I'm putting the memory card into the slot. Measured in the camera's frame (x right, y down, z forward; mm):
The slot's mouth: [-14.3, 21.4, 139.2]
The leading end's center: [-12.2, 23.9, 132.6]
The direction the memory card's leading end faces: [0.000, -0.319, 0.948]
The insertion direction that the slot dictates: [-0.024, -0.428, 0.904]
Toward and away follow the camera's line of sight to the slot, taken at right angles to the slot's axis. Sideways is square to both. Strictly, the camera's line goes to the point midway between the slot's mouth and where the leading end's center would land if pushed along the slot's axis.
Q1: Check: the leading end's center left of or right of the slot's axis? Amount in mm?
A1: 1.8 mm right

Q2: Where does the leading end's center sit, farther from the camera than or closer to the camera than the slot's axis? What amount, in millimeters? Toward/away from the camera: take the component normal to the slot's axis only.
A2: 0.8 mm closer

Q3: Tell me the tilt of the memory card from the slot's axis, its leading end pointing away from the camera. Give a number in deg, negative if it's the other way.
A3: 6.5

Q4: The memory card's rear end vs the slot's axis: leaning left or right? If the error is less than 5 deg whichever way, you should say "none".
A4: none
